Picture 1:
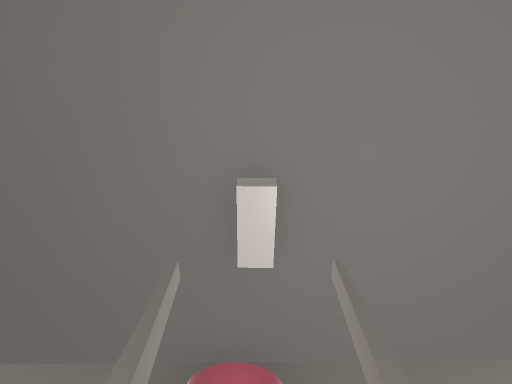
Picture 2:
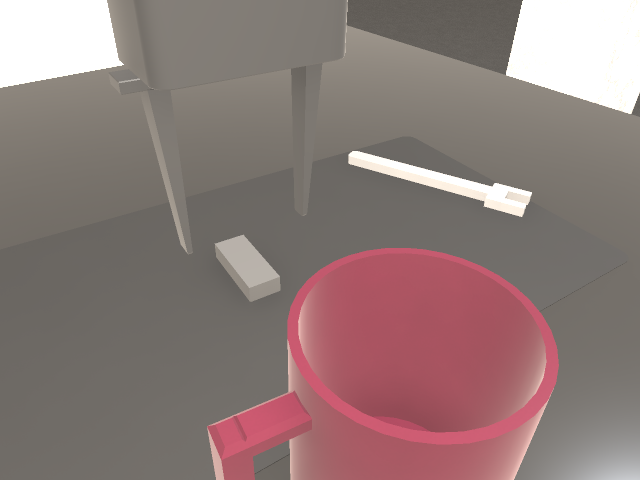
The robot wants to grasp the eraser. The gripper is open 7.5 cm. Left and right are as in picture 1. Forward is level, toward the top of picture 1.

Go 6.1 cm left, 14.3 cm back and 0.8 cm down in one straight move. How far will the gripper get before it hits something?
About 12.7 cm
